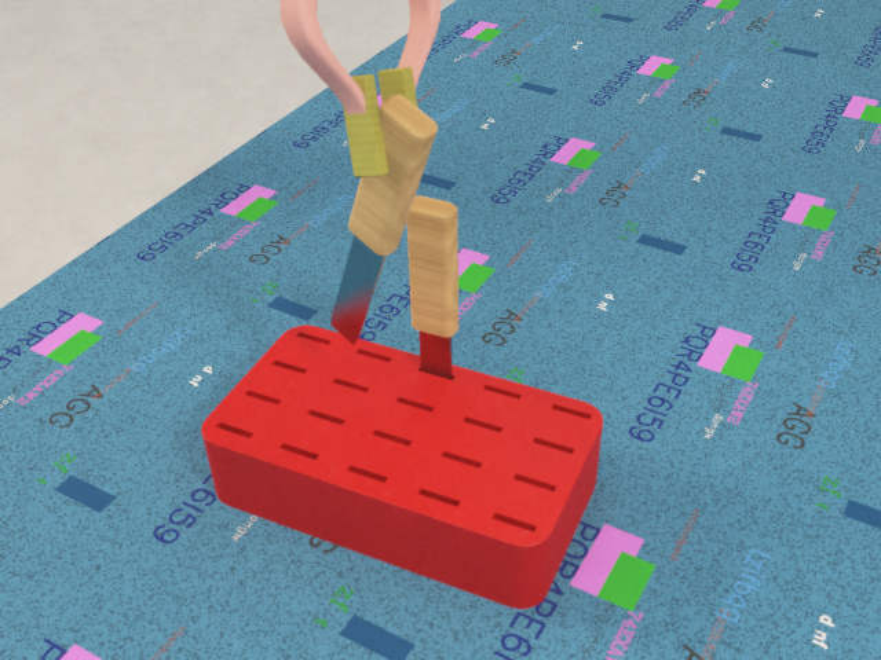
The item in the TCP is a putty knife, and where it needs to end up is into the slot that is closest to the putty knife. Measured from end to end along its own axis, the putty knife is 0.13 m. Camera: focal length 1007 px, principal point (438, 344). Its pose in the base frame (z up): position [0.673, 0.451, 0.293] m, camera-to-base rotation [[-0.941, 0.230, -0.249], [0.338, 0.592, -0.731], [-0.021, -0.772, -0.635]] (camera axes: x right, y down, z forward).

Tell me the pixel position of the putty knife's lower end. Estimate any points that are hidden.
(342, 335)
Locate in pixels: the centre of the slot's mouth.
(350, 385)
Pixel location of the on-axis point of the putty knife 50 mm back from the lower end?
(364, 262)
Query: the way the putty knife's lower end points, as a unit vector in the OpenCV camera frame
[-0.25, 0.57, 0.79]
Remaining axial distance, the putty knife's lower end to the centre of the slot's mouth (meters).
0.0315 m
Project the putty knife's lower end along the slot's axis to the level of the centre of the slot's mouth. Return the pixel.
(348, 388)
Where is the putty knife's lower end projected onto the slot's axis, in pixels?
(345, 331)
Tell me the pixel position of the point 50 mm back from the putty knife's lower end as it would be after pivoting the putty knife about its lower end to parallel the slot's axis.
(332, 238)
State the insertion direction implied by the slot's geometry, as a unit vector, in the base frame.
[0.00, 0.00, -1.00]
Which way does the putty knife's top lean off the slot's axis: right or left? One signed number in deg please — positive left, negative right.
-13
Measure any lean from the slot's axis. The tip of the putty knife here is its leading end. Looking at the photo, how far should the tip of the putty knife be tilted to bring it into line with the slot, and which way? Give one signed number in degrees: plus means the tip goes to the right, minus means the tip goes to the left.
13°
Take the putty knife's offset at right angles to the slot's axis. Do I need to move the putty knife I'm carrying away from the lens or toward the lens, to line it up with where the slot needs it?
I need to move it away from the lens.
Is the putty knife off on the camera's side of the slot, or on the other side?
the camera's side
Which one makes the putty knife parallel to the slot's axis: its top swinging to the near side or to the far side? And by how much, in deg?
far side, 17 deg
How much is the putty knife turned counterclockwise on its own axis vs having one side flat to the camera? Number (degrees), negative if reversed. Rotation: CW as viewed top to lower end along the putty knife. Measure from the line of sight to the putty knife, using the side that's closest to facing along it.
-30
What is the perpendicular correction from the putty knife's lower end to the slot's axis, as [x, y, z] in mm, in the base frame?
[-1.7, -2.0, 0.0]
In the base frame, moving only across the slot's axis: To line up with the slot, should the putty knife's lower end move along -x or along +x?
-x
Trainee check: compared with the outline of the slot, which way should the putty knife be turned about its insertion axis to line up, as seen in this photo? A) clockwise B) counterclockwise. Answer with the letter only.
B
